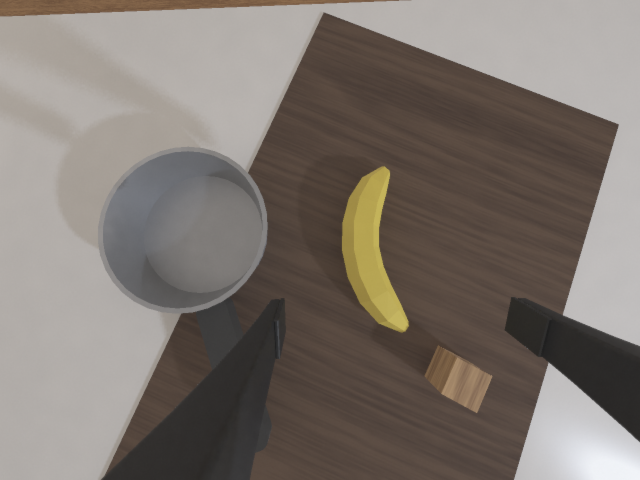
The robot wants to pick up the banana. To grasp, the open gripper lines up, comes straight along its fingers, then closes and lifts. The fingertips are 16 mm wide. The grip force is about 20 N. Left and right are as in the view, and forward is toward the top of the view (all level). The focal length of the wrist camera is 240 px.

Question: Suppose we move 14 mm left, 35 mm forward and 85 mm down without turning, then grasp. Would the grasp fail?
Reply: No.

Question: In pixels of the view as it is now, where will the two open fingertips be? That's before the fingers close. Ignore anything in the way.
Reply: (282, 248) and (401, 247)

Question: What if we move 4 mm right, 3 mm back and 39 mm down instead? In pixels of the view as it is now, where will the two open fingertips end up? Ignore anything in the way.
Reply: (300, 306) and (462, 305)

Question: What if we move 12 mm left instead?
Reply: (256, 314) and (478, 313)
